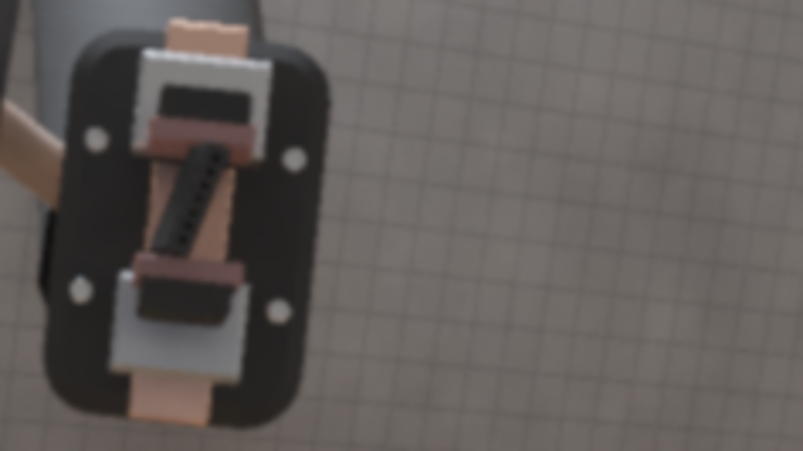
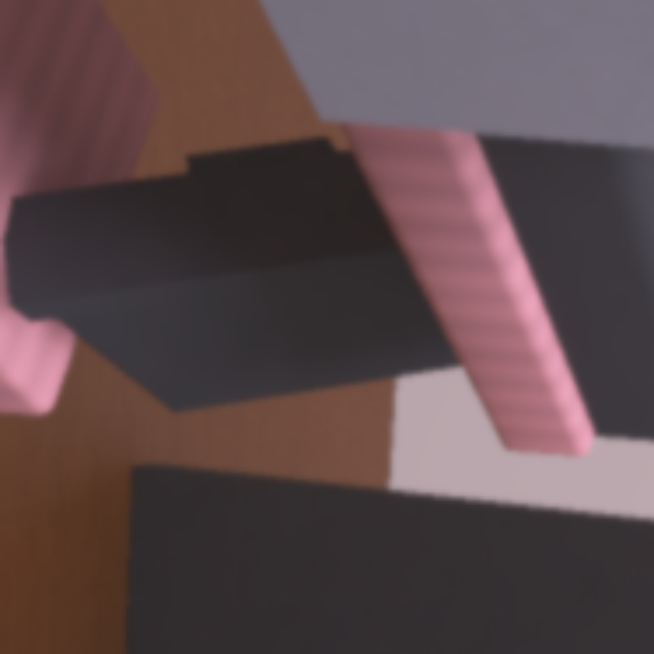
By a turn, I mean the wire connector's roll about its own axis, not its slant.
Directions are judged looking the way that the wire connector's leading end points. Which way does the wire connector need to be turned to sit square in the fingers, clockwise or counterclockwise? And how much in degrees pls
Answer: Clockwise, 16°

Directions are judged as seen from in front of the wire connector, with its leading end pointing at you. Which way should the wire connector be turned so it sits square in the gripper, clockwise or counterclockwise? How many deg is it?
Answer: Counterclockwise, 16°

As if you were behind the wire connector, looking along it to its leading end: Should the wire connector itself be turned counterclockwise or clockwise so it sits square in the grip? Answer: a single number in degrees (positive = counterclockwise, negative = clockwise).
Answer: -16
